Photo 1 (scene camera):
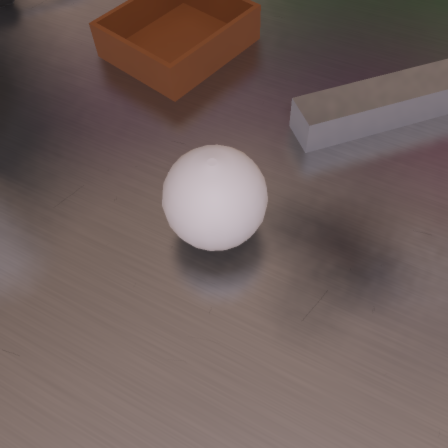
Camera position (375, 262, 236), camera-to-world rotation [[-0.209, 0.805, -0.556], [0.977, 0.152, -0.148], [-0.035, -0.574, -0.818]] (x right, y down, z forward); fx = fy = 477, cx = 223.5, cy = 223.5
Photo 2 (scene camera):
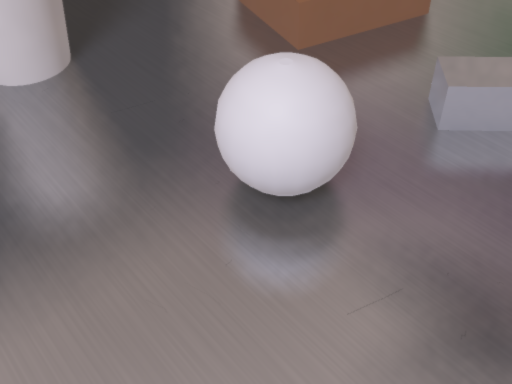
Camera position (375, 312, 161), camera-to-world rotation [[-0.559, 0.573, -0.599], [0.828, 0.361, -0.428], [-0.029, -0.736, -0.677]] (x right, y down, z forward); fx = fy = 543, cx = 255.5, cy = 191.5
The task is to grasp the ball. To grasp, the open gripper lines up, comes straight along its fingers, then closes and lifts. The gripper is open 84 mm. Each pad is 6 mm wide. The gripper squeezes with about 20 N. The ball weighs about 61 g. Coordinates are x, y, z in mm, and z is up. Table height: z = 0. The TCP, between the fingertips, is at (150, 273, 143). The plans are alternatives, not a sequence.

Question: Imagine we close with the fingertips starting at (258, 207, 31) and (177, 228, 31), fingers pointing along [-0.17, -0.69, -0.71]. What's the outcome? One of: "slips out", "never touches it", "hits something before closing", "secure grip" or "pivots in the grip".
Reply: secure grip

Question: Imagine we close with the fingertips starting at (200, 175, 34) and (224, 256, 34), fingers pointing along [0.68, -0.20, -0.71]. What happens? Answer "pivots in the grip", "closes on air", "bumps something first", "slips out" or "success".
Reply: success

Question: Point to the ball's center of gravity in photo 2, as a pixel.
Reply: (285, 125)
